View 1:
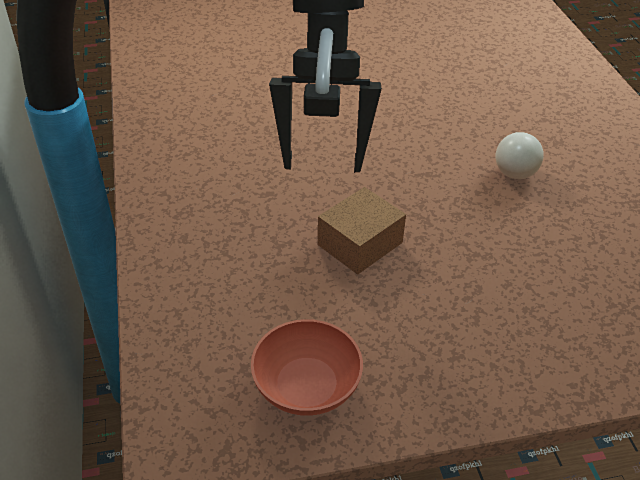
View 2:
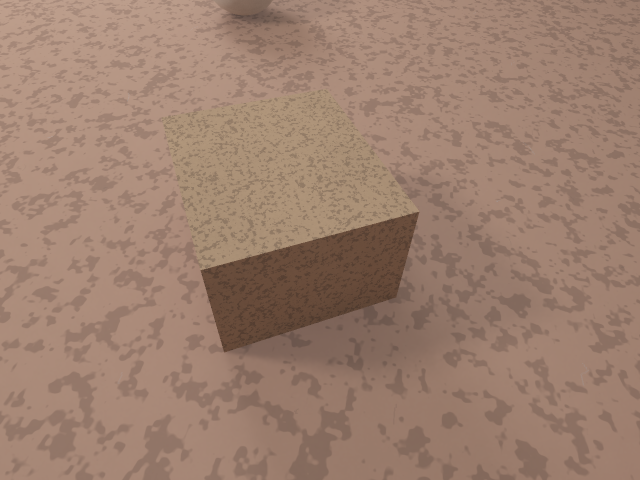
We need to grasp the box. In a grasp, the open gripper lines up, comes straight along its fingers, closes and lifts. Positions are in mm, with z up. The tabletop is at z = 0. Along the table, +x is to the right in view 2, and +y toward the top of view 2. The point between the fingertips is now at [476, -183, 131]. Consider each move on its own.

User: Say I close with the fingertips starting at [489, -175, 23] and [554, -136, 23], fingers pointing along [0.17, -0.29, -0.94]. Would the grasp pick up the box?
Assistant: No

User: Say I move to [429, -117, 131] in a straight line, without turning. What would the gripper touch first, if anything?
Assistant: Nothing

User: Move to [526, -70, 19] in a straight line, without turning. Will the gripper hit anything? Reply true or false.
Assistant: true

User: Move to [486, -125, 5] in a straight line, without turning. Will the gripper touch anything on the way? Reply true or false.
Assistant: true

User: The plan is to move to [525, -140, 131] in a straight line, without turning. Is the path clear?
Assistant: Yes.

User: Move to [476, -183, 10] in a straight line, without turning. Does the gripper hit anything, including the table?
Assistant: Yes
